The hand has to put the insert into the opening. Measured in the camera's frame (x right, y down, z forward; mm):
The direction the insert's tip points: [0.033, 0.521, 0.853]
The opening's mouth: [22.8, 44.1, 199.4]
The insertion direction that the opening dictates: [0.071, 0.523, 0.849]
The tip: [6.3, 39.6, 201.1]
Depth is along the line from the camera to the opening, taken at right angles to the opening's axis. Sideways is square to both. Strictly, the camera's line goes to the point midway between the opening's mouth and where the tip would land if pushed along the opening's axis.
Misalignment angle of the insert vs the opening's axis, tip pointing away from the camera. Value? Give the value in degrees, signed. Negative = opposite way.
0
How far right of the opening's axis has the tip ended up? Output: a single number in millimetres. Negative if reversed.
-16.4
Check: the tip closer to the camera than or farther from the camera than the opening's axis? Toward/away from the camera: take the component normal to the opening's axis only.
farther
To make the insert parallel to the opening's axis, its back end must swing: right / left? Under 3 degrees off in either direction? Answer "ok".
ok
